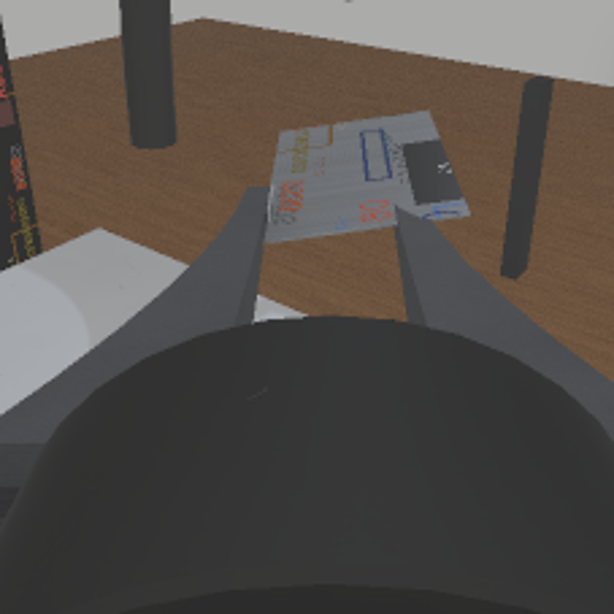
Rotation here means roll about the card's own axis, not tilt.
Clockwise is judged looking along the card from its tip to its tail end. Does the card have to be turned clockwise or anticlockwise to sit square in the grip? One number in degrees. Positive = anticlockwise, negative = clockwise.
9

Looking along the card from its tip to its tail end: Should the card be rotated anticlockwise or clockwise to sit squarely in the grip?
Anticlockwise
